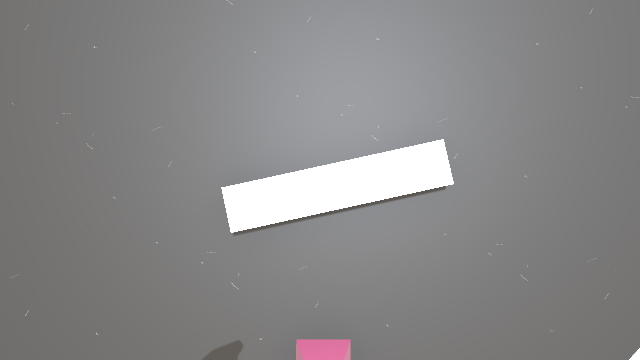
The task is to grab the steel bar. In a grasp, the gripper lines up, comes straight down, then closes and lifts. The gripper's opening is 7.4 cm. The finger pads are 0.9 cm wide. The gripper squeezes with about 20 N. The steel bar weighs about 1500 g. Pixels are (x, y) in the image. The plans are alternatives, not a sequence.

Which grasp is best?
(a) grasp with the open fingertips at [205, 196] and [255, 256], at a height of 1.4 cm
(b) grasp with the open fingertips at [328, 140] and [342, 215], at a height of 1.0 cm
(b)

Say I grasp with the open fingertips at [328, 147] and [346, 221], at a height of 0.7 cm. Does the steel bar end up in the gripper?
Yes

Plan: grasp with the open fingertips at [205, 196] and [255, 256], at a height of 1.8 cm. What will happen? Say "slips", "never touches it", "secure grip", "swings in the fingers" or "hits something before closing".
slips

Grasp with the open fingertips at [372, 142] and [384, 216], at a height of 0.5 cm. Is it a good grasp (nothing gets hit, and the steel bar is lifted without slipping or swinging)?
No.

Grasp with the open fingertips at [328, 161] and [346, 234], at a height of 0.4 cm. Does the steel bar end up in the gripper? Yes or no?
Yes
